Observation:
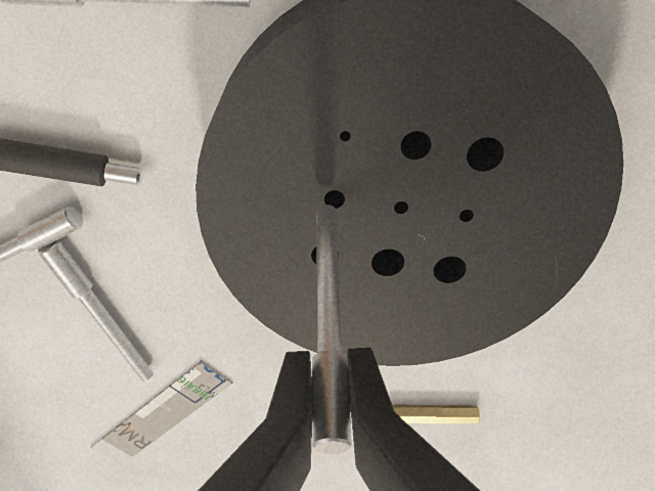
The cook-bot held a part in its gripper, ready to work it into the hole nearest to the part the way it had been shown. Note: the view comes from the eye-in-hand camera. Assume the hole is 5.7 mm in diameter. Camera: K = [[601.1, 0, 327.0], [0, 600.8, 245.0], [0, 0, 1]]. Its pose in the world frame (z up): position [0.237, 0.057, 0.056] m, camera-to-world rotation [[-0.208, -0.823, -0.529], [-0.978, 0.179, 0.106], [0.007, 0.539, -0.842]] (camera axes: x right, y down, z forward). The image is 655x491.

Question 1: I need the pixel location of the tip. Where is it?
(326, 211)

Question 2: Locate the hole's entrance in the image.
(334, 199)

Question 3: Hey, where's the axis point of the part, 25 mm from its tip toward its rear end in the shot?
(328, 289)

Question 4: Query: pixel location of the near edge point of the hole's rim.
(334, 190)

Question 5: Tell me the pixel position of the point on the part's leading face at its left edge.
(316, 211)

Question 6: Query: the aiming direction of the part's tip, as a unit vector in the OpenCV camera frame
[-0.02, -0.78, 0.63]

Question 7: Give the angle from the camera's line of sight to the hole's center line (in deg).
28°

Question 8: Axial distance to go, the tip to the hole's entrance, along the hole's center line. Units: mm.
6 mm

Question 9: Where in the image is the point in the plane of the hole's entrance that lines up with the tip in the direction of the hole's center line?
(326, 201)

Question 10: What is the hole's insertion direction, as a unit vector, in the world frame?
[0.00, 0.00, -1.00]

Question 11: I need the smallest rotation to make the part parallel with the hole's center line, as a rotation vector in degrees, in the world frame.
[3, 18, 0]

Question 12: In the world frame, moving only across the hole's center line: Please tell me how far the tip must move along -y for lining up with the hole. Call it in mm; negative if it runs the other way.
2

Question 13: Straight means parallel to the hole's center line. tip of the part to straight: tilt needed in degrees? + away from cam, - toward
+18°

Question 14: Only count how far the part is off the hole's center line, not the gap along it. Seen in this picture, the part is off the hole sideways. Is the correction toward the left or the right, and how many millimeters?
Toward the right, 2 mm

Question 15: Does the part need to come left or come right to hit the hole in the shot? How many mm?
Right, 2 mm
